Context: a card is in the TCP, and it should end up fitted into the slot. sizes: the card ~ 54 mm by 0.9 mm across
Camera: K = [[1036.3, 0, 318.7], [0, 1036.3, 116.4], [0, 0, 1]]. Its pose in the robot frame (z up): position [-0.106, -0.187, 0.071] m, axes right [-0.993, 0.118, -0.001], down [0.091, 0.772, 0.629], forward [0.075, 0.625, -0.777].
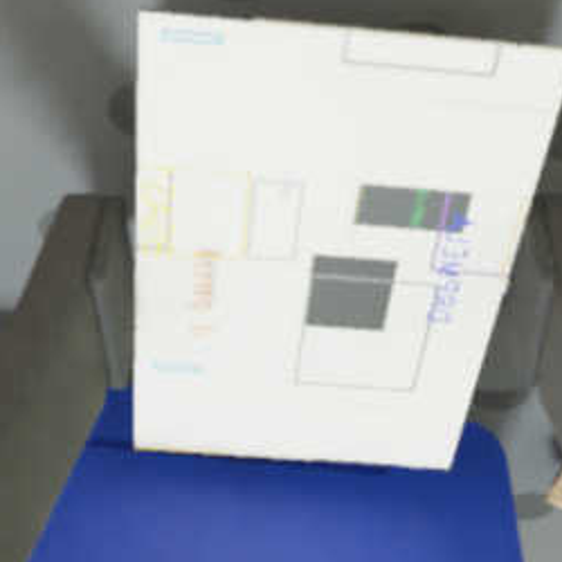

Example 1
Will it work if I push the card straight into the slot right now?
No. Swing the card's tail end 4° to the right and 2° nearer to the camera, pivoting on its tip. Shift the card 9.5 mm to the left and 2.9 mm further from the camera. Then push it straight in.
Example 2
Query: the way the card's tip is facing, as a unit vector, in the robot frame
[0.23, 0.97, 0.05]
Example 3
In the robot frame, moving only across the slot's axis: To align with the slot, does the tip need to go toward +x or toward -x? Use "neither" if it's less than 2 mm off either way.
+x
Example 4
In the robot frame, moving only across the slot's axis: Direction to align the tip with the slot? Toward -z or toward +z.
-z
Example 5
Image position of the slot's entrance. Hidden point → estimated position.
(237, 455)
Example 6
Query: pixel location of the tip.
(293, 456)
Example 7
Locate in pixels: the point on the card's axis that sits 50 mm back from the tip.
(326, 243)
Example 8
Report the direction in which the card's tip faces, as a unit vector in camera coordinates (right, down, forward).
[-0.11, 0.80, 0.59]
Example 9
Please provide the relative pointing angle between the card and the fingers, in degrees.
92°
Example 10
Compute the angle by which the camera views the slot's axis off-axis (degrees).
33°
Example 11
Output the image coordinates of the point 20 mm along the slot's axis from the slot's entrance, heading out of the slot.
(252, 388)
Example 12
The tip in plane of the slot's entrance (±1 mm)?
no
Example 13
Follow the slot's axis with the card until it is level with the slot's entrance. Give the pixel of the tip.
(285, 483)
